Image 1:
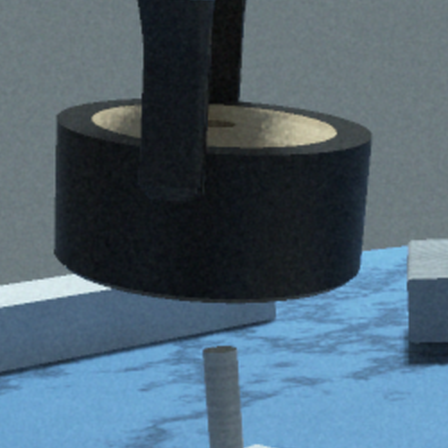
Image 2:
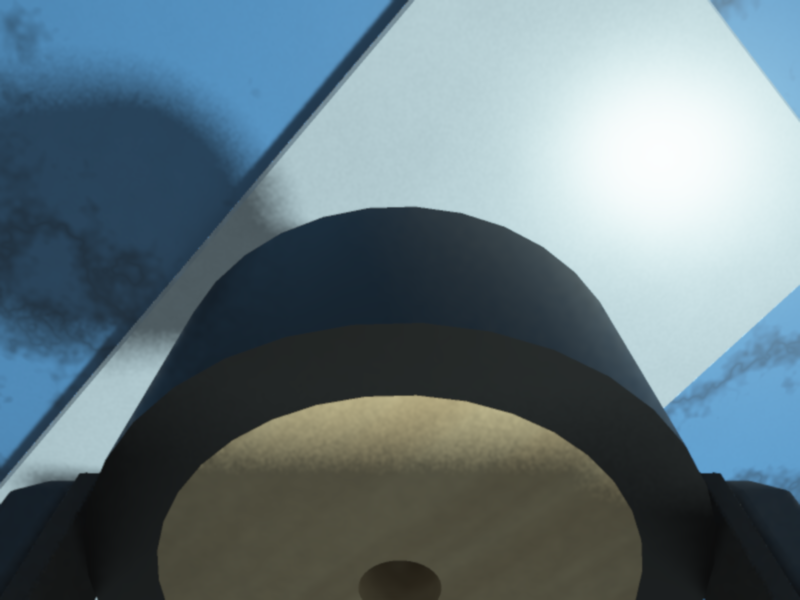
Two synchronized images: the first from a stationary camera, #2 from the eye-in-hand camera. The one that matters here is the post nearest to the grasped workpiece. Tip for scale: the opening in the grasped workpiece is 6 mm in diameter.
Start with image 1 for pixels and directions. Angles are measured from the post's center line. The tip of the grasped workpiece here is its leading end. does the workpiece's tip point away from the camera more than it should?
yes
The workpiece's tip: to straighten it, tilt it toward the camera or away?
Toward, by 7.4°.
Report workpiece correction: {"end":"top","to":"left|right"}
{"end":"top","to":"left"}
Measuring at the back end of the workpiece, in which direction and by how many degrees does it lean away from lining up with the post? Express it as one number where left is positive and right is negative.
-7.0°
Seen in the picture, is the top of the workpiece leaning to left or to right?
right
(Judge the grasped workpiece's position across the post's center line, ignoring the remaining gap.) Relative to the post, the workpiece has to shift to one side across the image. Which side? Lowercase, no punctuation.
right
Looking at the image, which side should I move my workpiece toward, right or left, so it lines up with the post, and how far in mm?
Right, 0.9 mm
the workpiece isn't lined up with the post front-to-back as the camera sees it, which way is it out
forward, toward the camera
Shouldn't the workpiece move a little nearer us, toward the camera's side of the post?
No
